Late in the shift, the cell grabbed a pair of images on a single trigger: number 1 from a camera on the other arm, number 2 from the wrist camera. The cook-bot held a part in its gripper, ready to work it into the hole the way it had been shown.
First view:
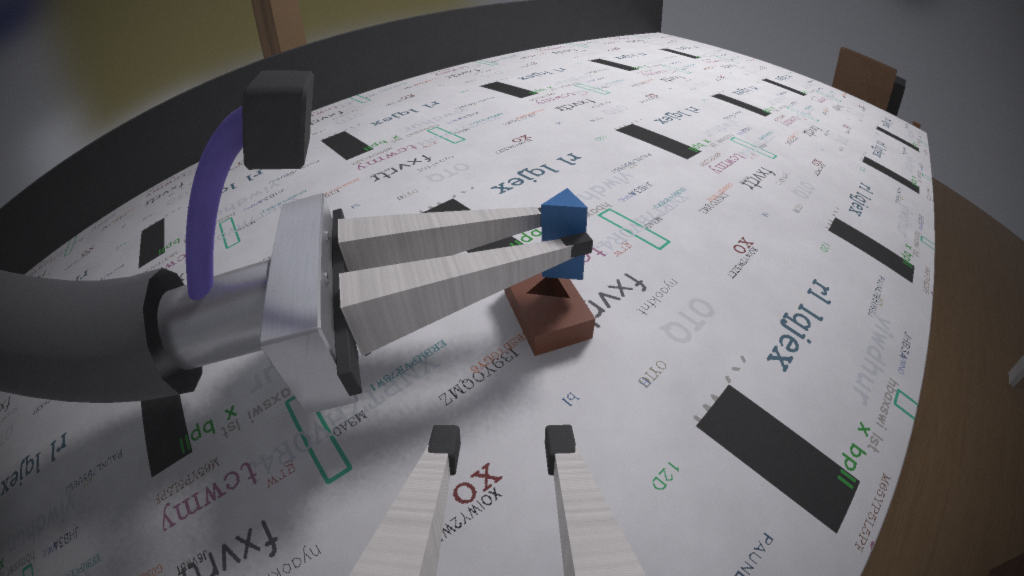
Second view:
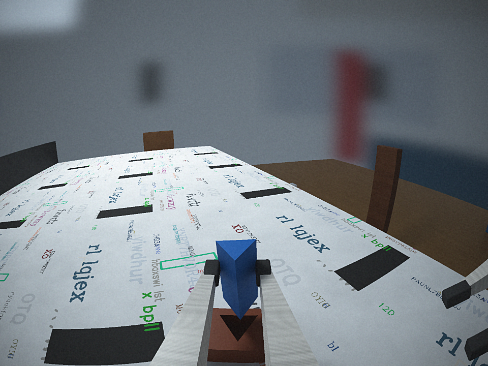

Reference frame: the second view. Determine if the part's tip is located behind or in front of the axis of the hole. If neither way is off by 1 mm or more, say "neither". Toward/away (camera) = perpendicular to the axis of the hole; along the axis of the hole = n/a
behind
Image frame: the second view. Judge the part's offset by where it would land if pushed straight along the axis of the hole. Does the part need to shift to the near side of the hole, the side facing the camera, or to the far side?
near
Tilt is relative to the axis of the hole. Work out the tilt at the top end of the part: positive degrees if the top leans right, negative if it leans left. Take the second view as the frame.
-3°
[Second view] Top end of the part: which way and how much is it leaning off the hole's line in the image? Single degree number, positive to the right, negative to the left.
-3°
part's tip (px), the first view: (563, 271)
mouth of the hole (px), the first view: (549, 287)
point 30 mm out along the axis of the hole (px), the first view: (550, 246)
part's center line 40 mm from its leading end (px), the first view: (565, 210)
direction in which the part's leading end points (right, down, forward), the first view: [0.05, 0.76, 0.65]
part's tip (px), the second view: (240, 304)
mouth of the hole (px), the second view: (238, 323)
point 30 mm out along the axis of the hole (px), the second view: (237, 292)
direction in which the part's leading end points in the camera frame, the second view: [0.05, 0.95, 0.29]
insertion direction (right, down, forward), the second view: [0.01, 0.96, 0.30]
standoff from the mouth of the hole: 11.2 mm
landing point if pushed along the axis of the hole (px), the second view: (240, 315)
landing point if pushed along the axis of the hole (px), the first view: (562, 285)
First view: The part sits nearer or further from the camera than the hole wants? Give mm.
Further, 2.0 mm.
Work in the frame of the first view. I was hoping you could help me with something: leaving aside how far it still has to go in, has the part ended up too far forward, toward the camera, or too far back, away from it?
back
